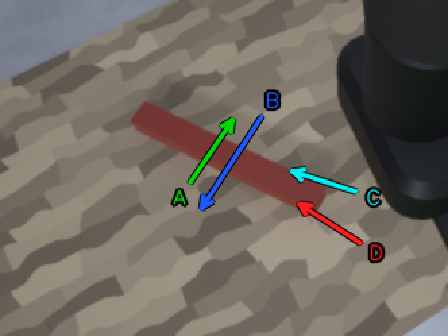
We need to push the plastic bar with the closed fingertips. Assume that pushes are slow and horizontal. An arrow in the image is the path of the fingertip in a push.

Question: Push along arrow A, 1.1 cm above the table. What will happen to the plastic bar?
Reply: It slides, and turns clockwise by about 30° (seen from above).

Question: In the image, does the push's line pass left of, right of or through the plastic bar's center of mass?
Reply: Left of it

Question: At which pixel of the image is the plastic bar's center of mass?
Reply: (226, 157)

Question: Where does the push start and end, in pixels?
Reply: From (190, 182) to (232, 120)
